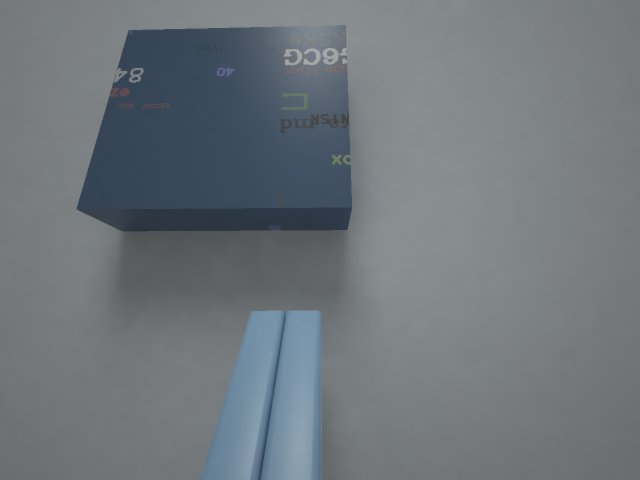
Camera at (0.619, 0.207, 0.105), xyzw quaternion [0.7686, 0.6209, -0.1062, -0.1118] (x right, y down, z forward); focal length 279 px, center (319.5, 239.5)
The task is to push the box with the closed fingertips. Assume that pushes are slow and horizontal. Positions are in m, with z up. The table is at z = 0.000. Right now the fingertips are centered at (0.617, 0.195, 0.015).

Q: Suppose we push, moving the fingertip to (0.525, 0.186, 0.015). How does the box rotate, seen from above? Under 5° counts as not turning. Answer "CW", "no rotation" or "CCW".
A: no rotation

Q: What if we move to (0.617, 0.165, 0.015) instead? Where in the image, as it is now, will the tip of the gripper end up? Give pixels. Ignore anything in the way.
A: (189, 350)

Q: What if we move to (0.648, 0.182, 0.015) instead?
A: (259, 455)
